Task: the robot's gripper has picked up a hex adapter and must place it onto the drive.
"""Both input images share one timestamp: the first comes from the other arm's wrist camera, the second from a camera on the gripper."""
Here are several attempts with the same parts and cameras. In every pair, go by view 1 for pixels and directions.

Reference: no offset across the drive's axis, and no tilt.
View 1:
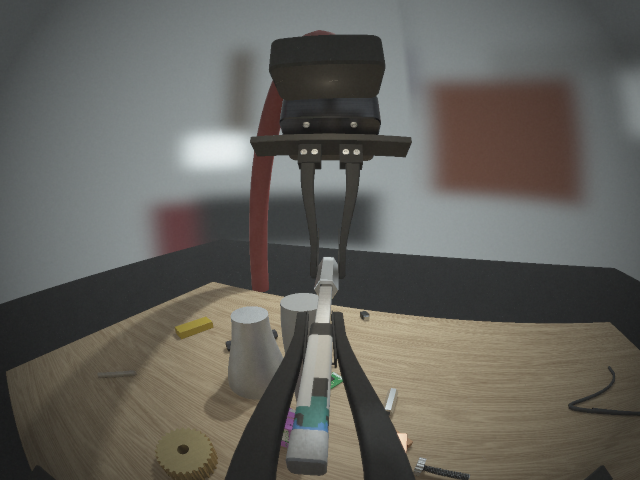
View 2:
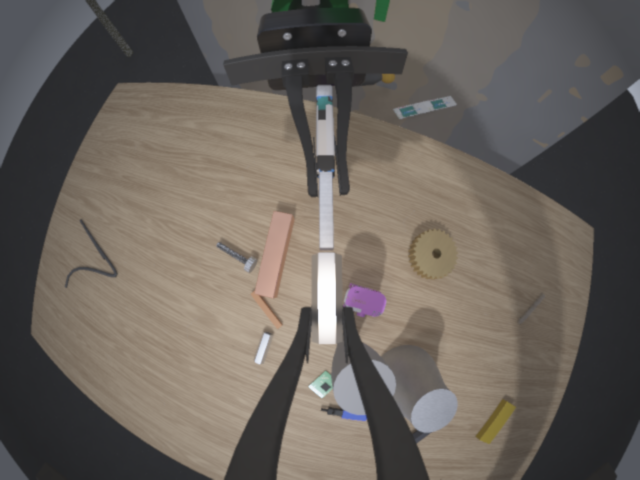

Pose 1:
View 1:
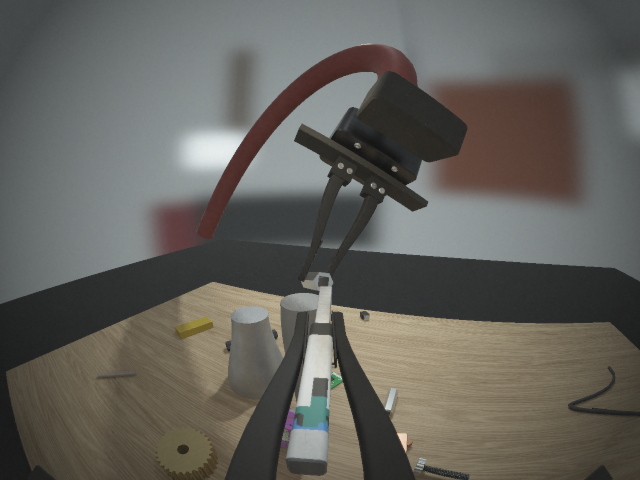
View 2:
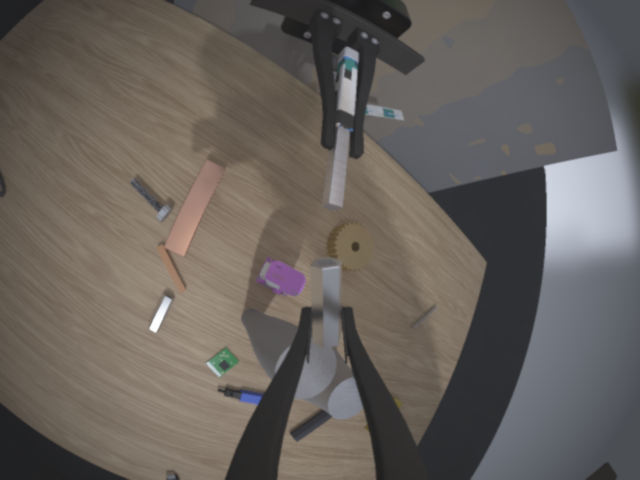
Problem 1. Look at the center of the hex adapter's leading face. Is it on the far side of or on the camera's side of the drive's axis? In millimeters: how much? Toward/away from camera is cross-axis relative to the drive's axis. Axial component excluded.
far side, 4.2 mm

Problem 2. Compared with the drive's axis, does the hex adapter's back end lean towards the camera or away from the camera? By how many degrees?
away, 24°

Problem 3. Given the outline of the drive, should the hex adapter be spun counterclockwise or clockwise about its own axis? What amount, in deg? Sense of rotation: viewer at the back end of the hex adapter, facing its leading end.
clockwise, 10°

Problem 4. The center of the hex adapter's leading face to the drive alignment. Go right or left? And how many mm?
right, 2.0 mm

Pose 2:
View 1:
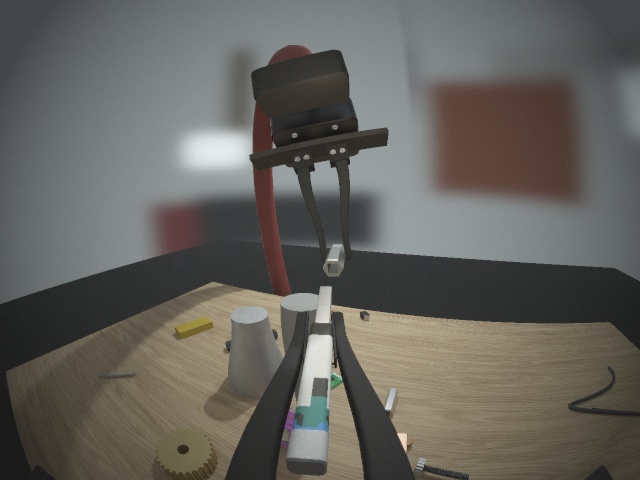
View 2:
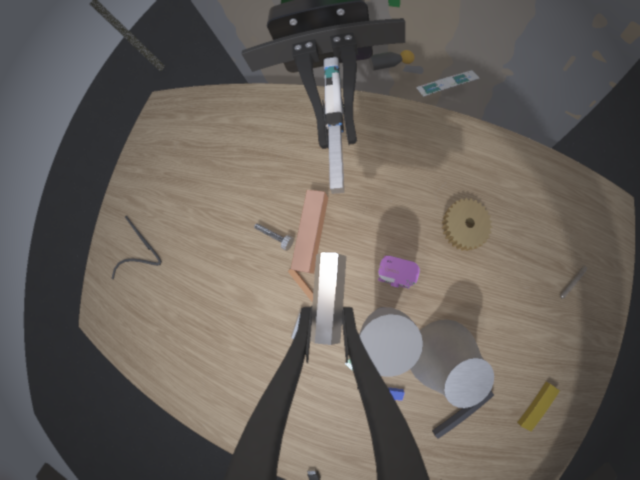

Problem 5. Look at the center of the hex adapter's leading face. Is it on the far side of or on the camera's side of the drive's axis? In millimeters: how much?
camera's side, 1.7 mm

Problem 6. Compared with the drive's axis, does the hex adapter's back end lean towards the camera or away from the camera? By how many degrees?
away, 1°

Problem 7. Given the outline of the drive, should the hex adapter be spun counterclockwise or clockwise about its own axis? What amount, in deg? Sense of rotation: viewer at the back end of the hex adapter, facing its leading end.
counterclockwise, 3°

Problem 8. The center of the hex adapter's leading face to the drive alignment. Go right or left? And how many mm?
left, 3.1 mm

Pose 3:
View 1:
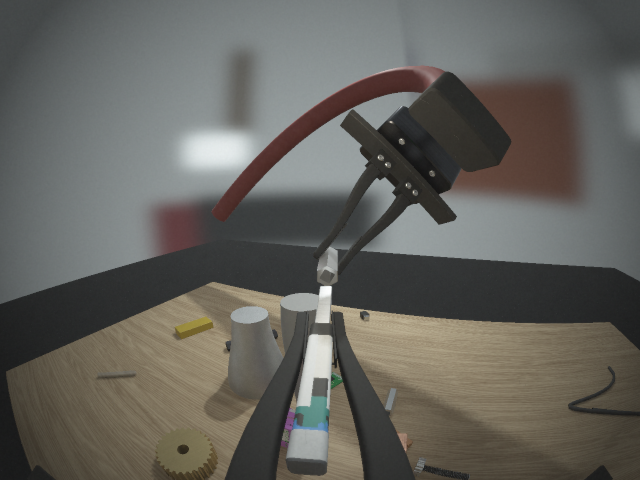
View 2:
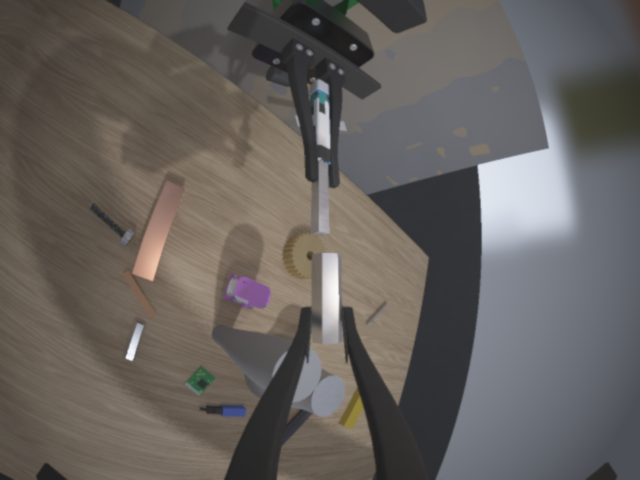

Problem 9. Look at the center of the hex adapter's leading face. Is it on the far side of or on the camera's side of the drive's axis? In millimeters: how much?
camera's side, 4.5 mm

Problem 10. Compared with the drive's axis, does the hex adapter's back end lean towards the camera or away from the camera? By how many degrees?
0°

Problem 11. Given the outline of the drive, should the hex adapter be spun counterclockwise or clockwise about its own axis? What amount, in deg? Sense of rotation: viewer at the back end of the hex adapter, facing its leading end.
clockwise, 28°

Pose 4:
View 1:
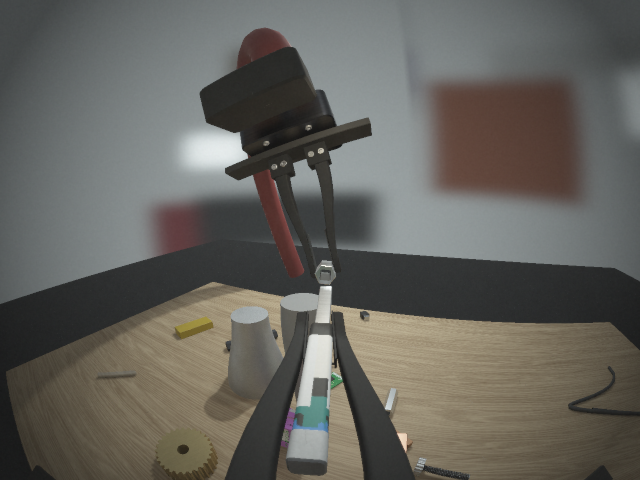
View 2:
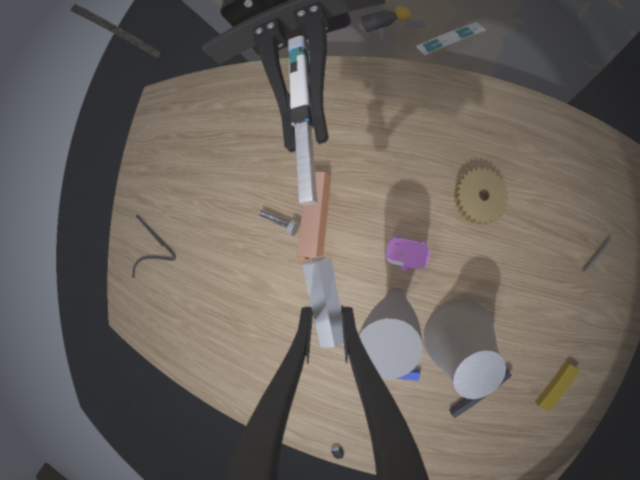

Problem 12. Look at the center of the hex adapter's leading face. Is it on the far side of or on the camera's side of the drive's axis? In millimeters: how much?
far side, 0.4 mm

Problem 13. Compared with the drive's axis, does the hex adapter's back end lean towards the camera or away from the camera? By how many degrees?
away, 15°

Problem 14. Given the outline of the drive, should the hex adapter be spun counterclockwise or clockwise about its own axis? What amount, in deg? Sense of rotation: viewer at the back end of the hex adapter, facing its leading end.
clockwise, 6°

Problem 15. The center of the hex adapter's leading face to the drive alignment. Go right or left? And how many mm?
right, 1.3 mm
